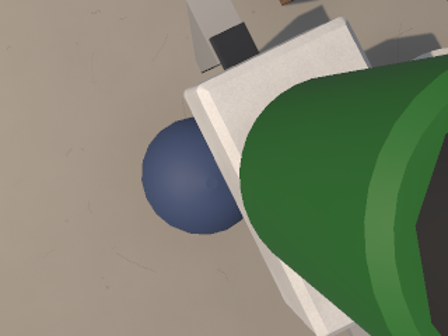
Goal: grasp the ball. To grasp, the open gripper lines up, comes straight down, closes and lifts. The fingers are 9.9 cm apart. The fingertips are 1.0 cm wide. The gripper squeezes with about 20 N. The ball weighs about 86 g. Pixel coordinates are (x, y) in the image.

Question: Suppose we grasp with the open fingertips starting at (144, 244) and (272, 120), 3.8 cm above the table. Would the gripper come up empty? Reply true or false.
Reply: false
